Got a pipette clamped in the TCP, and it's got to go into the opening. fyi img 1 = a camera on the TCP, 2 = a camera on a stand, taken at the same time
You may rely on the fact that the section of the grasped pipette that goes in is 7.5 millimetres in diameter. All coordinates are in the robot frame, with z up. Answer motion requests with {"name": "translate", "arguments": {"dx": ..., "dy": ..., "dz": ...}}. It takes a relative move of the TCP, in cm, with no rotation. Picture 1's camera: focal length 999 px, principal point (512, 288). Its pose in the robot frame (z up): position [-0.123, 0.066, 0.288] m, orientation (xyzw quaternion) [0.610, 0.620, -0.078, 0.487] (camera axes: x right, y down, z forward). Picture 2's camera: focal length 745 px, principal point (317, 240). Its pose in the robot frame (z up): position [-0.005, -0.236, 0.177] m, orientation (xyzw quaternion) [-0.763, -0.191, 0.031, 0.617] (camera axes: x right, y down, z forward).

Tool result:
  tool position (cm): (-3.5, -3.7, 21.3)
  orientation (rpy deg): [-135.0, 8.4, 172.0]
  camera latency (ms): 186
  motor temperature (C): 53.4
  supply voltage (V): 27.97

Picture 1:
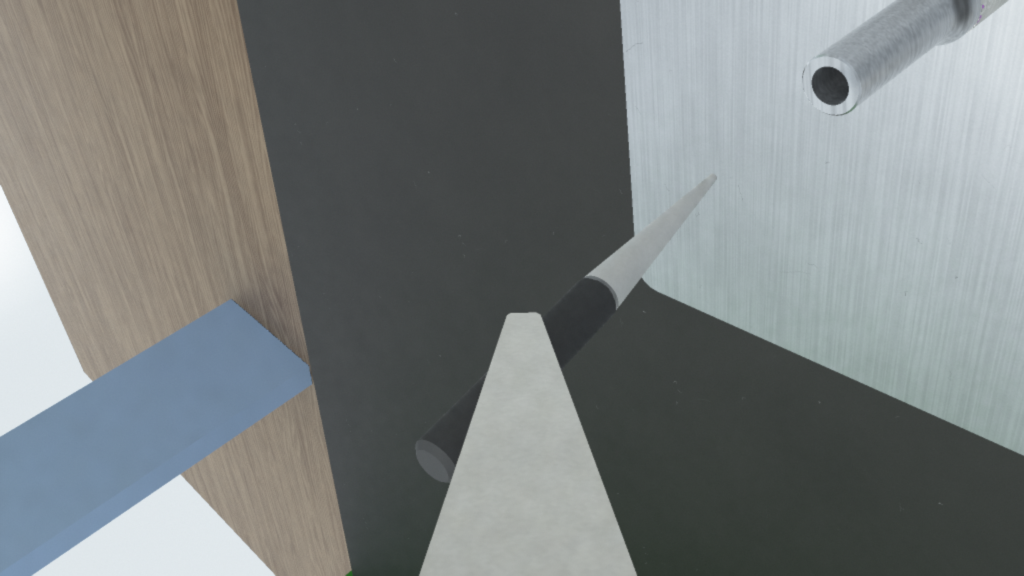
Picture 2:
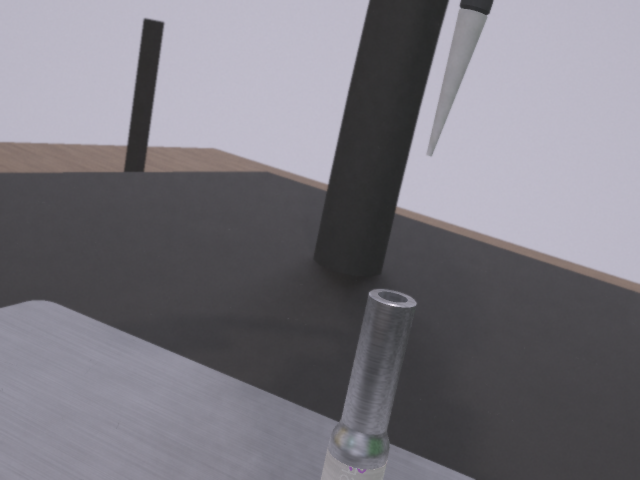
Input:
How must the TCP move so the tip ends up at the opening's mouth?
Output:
{"name": "translate", "arguments": {"dx": -0.1, "dy": 0.0, "dz": -4.0}}
